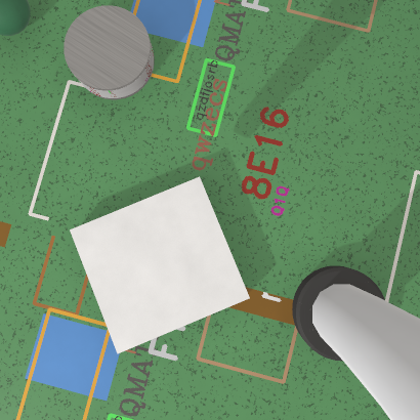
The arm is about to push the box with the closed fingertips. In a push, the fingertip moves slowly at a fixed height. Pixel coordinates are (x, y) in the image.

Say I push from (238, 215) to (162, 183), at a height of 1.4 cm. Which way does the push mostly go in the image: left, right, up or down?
left

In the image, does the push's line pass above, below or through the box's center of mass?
Above it

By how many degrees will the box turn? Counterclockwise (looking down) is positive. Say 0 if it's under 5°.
27
